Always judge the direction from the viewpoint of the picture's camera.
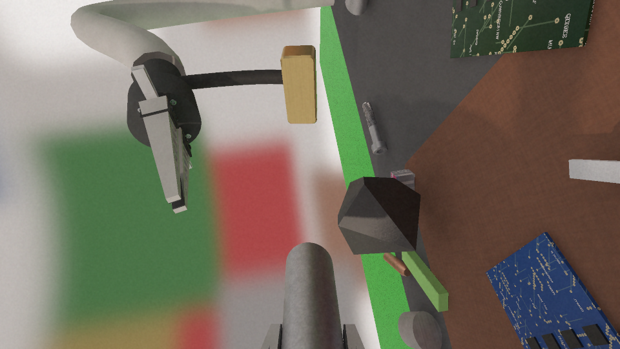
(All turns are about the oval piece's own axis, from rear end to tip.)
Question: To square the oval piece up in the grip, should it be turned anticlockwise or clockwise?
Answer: Clockwise
